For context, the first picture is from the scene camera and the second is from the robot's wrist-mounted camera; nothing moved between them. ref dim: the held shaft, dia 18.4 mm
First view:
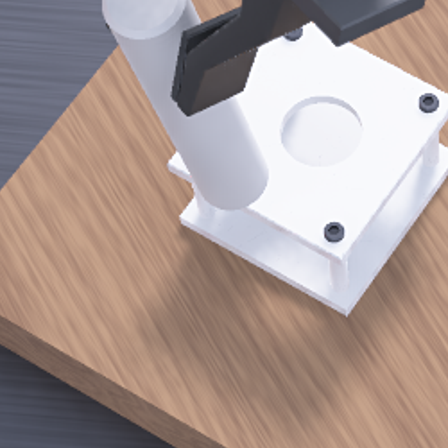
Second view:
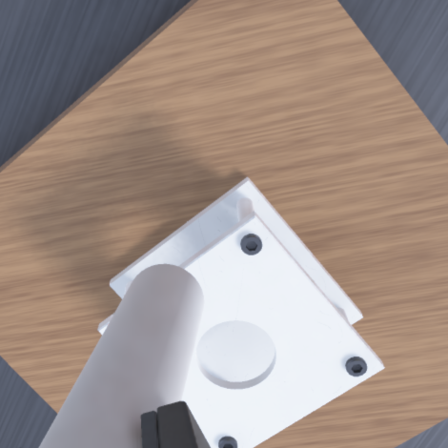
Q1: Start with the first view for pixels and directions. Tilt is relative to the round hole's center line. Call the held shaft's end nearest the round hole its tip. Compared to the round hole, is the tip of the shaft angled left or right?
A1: Right.

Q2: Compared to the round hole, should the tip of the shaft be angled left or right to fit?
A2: Left.

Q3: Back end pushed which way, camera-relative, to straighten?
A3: Away from the camera.

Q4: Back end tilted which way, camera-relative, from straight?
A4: Toward the camera.

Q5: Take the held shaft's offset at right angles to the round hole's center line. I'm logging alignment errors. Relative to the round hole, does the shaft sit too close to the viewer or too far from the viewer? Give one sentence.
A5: It sits too close to the viewer.
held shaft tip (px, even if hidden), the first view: (234, 178)
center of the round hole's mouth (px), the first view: (321, 131)
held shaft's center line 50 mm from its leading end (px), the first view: (193, 98)
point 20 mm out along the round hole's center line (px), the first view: (316, 91)
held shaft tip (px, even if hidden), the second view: (166, 298)
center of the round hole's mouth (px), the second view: (235, 355)
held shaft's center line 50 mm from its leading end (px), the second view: (130, 390)
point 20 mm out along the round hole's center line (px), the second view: (239, 397)
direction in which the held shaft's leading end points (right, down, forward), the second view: [0.21, -0.23, 0.95]
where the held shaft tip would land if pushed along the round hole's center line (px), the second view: (169, 264)
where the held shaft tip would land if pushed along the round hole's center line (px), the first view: (241, 217)

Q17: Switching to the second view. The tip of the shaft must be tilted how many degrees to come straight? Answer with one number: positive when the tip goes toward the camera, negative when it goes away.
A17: +7.6°

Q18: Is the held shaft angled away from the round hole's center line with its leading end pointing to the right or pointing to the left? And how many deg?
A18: right, 4.9°

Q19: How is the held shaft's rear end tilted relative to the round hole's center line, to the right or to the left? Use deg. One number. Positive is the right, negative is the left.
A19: -4.9
